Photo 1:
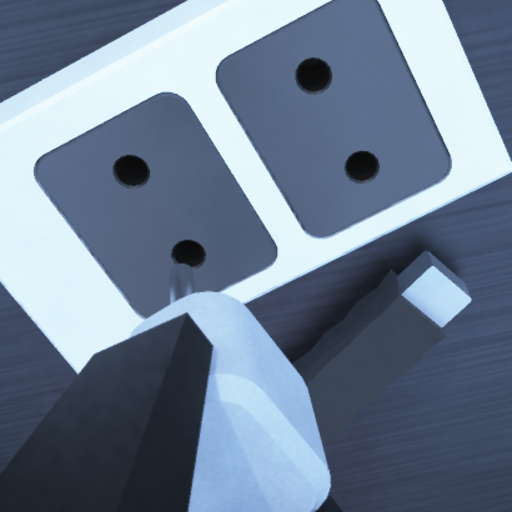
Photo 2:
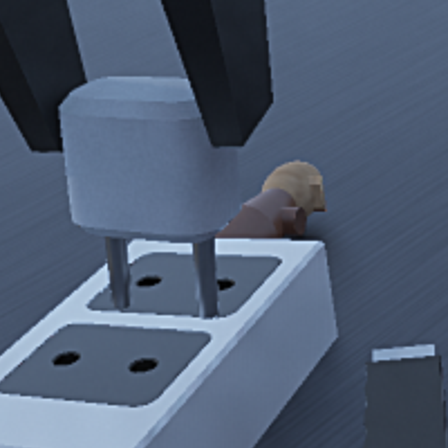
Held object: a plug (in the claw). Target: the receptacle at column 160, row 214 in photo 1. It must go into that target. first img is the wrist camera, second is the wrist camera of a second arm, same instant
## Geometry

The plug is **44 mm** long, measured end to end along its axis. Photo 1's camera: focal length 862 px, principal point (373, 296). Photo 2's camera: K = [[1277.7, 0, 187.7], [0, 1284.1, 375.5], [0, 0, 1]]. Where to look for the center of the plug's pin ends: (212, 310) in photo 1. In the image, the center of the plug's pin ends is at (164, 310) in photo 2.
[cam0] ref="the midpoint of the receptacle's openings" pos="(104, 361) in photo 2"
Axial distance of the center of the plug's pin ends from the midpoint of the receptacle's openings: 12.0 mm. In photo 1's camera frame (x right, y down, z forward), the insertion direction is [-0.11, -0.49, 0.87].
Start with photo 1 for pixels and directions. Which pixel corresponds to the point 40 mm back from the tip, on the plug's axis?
(230, 457)
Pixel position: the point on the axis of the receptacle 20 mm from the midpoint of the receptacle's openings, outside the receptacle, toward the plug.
(148, 264)
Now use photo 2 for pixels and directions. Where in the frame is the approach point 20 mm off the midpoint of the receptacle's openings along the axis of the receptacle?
(82, 274)
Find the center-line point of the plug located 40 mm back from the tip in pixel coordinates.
(147, 111)
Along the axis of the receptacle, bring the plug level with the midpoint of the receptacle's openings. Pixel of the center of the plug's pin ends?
(176, 363)
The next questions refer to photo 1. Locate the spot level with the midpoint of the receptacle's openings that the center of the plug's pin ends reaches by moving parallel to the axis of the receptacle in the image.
(215, 279)
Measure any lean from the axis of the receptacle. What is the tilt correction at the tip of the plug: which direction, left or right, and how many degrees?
Right, 7°
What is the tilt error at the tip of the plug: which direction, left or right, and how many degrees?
Left, 7°
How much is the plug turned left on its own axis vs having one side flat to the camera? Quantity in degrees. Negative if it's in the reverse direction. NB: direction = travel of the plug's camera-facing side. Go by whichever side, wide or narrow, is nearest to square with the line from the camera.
28
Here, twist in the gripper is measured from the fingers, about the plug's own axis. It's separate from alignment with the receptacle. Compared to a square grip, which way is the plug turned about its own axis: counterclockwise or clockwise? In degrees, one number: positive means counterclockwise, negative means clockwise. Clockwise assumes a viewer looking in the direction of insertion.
1
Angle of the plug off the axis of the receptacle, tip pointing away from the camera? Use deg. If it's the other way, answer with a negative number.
-1
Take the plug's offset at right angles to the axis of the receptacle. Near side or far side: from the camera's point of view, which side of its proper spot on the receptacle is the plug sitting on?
Far side
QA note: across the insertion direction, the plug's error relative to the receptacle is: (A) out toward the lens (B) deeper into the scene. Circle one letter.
B
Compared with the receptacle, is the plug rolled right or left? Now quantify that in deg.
left, 3 degrees
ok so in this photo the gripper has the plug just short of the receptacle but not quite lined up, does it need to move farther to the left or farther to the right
farther to the left
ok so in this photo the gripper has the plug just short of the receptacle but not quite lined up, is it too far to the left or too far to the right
too far to the right
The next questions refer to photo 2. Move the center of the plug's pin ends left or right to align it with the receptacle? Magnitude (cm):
left, 1.4 cm
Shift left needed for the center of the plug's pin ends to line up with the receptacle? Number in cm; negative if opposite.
1.4
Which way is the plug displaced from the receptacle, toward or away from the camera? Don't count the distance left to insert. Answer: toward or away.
toward
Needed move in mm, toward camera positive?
-8 mm
